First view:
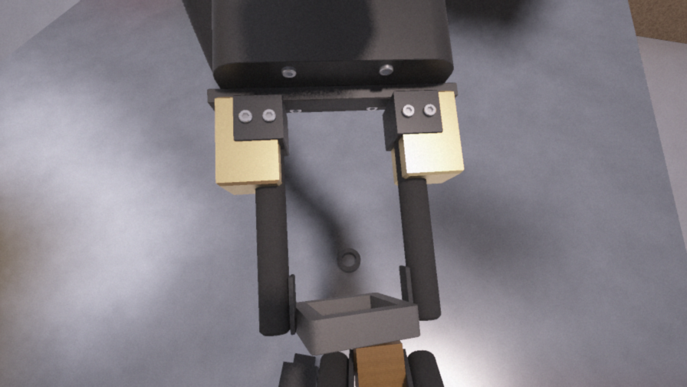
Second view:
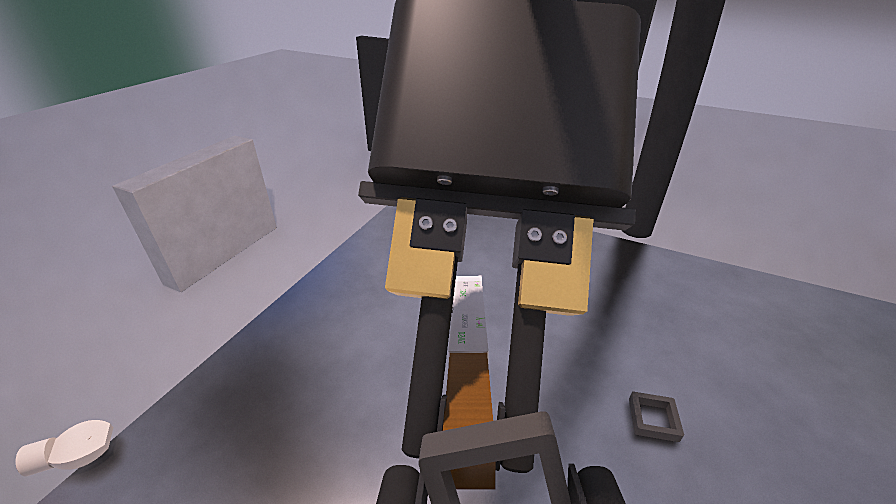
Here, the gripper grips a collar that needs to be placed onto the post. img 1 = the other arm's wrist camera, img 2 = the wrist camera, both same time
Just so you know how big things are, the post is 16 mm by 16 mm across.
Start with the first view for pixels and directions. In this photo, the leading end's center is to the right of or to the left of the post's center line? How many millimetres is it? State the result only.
Left, 8.4 mm
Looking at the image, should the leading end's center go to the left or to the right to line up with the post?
Right
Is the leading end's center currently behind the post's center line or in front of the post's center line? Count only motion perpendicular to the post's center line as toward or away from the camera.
In front
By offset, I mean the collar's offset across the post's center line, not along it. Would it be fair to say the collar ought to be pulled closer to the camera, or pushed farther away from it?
pushed
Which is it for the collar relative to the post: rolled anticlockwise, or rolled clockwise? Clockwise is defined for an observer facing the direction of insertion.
Anticlockwise
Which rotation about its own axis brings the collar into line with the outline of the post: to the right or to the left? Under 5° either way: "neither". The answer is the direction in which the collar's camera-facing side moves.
Left
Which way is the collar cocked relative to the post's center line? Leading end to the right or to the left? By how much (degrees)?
0°
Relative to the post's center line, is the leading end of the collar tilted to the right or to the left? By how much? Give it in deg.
0°
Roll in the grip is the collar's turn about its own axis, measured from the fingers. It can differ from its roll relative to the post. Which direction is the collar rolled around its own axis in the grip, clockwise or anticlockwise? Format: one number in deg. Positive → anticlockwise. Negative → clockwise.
13
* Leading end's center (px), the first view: (351, 332)
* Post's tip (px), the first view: (375, 339)
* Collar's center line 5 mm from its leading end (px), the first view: (350, 317)
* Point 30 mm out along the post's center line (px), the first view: (368, 255)
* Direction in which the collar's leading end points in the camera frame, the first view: [0.07, 0.99, -0.15]
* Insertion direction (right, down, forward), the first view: [0.08, 0.98, -0.16]
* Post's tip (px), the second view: (468, 467)
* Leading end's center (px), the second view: (498, 475)
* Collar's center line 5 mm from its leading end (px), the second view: (499, 488)
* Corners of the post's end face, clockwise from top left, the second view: (441, 445), (495, 445), (495, 489), (443, 489)
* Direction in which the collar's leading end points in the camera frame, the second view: [0.04, -0.25, 0.97]
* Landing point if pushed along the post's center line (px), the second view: (497, 466)
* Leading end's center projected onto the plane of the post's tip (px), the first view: (352, 342)
